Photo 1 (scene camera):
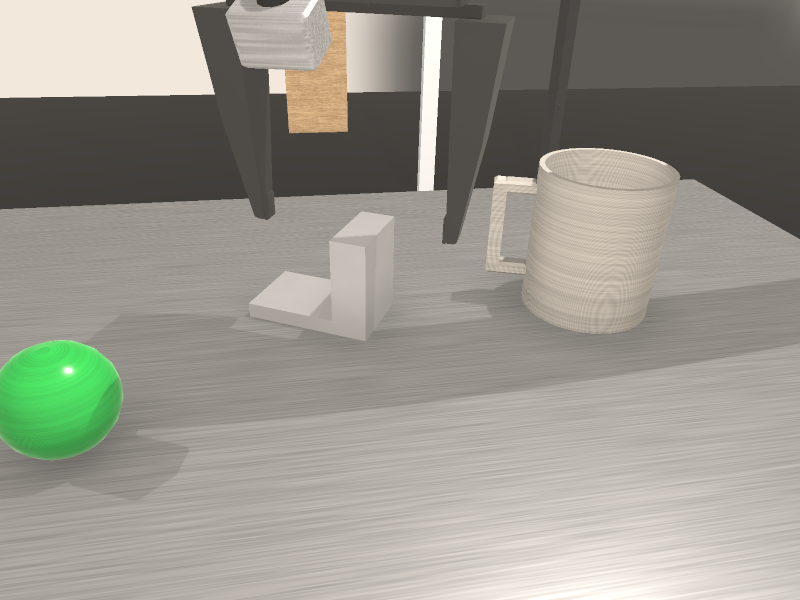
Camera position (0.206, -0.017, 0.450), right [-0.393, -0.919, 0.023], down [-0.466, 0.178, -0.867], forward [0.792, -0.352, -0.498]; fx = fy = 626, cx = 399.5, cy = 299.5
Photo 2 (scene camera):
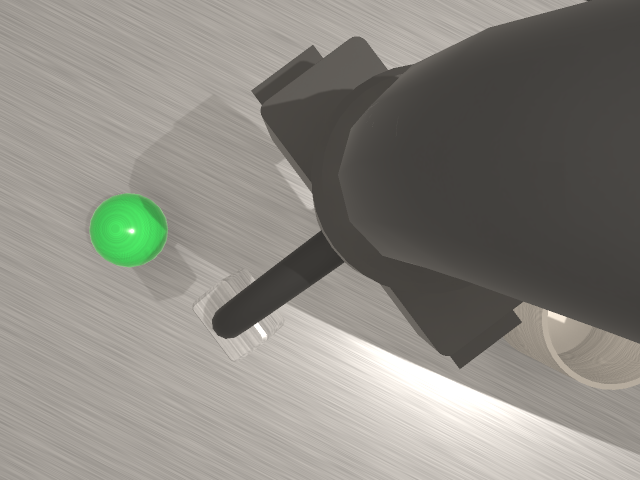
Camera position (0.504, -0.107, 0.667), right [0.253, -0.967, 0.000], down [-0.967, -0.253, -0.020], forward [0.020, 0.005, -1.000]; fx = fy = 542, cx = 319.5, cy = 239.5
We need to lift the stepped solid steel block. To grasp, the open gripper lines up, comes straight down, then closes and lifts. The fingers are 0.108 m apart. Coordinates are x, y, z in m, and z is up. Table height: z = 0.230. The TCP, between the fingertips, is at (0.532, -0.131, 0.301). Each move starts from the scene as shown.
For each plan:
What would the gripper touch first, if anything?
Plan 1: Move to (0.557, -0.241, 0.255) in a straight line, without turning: The mug
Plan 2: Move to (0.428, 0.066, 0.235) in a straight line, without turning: The ball
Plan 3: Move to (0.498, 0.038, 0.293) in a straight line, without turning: Nothing
